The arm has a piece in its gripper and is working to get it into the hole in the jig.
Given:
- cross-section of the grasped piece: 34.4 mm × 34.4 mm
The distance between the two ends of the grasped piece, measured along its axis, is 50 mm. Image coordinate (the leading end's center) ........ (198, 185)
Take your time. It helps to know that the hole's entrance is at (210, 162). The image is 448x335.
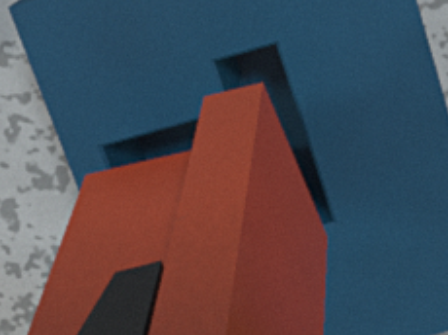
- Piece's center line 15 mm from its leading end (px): (184, 253)
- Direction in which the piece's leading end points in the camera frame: [-0.01, -0.50, 0.87]
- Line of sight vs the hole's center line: 25°
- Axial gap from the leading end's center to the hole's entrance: 15.7 mm
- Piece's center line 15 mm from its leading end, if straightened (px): (183, 228)
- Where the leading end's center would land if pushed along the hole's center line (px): (211, 148)
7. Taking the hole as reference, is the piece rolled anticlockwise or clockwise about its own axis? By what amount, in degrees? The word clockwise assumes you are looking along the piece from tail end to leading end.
0°
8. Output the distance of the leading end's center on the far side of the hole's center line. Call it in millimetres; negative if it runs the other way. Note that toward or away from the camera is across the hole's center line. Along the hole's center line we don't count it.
-2.7
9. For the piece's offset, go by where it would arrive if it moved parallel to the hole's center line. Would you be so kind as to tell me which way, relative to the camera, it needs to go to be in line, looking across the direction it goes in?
Away from the camera
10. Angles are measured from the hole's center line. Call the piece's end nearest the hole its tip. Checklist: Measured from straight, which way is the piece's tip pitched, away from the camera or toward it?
The tip is pitched 17° toward the camera.
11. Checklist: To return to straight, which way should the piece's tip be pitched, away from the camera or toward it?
The tip should be pitched 17° away from the camera.
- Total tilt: 17°
